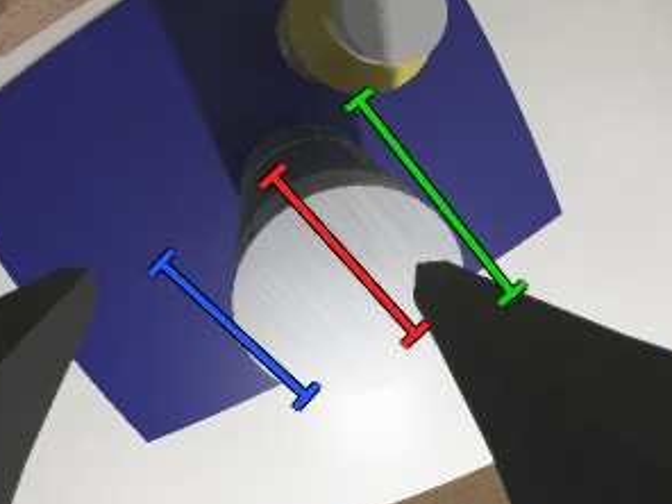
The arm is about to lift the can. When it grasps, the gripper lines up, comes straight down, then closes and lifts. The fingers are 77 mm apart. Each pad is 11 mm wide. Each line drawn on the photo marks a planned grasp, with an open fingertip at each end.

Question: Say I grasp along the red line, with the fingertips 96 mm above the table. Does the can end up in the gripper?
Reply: Yes
